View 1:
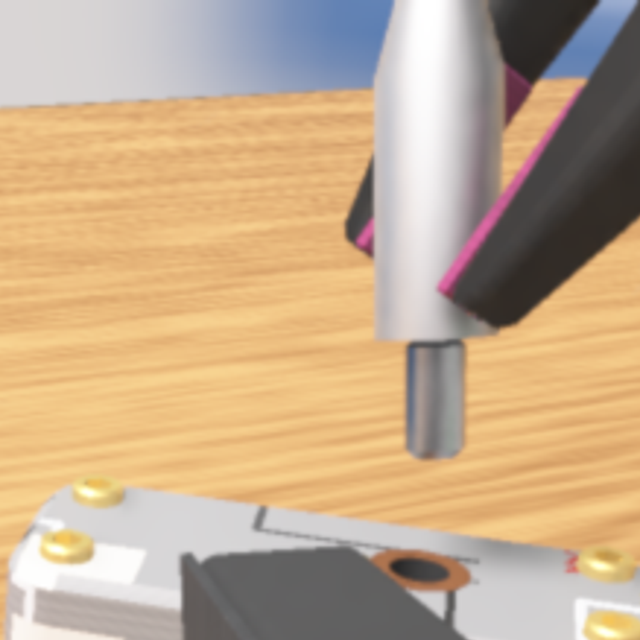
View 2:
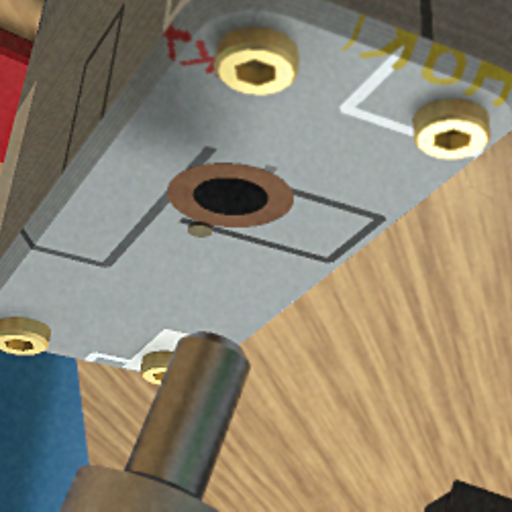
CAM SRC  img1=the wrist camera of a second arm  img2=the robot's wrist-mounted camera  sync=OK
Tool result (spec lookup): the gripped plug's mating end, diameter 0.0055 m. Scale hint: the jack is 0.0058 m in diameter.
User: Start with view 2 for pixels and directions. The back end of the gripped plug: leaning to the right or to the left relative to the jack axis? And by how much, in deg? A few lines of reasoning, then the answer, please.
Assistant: Tip at [218, 344]
10 mm back along its center line: [163, 485]
If it were straight, that would be at [204, 491]
The difference has a component of 42.4 px to the left
At about 15.43 px/mm, that's 42.4 / 15.43 = 2.7 mm
Its back end leans asin(2.7 / 10) = 16° that way, so its tip points to the right
=> Left, 16°

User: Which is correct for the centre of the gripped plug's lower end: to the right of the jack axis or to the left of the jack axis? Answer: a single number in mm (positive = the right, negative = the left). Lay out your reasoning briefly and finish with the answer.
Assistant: Tip at [218, 344], jack at [230, 196]
Gap along the axis ≈ 11.6 mm
Pushed straight in, it lands at [232, 200]
Its miss has a component of 1.7 px to the right
Scale that way ≈ 12.98 px/mm
Offset = 1.7 / 12.98 = 0.1 mm
=> 0.1

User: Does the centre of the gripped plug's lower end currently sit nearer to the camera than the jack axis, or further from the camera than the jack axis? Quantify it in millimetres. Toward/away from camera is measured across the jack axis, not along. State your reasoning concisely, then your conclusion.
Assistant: View 2: tip at [218, 344], jack at [230, 196]
View 1: tip at [434, 457], jack at [419, 570]
Let g be the gap along the axis, d the offset away from view 2's camera, and s the offset to the right in view 2
s ≈ 0.1 mm
In view 2 it looks 10.4 mm out along the axis: 0.87 g + 0.5 d = 10.4
In view 1 it looks -0.5 mm across the axis (right is positive): -0.91 d + 0.41 s = -0.5
Solving: g = 11.6 mm, d = 0.6 mm
=> Further, 0.6 mm

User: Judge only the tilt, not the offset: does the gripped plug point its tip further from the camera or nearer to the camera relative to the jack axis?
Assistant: Nearer
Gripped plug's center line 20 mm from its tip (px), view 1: [437, 235]
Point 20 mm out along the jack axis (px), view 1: [457, 370]
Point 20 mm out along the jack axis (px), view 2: [205, 462]
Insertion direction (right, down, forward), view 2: [0.01, -0.77, 0.63]
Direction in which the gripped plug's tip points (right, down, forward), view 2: [0.29, -0.76, 0.59]
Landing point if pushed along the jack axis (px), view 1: [413, 570]

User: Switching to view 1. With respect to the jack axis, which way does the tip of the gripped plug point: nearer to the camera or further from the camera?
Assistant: Nearer
